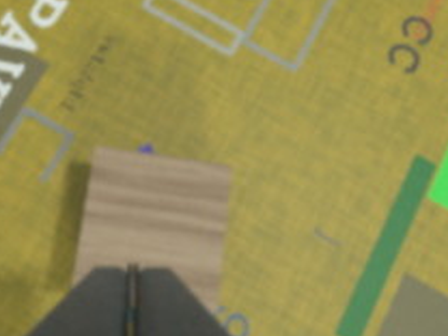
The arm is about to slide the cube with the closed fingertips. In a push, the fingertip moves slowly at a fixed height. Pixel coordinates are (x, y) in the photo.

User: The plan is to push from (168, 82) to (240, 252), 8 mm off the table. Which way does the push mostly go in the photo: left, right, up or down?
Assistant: down

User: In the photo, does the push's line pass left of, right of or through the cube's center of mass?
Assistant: Right of it

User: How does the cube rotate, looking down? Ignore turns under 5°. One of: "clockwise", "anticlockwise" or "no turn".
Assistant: clockwise
